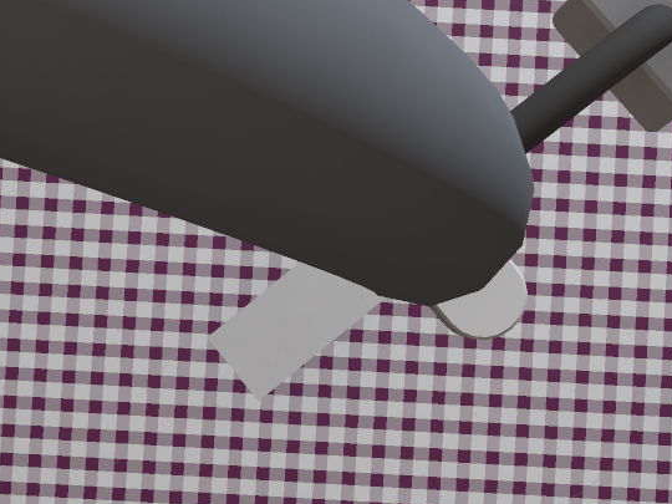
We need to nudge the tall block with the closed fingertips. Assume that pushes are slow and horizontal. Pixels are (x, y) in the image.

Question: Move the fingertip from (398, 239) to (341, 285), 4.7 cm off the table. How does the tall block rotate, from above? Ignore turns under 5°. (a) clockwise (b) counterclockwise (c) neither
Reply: c

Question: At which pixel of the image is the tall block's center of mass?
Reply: (298, 317)

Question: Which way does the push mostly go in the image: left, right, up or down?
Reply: left
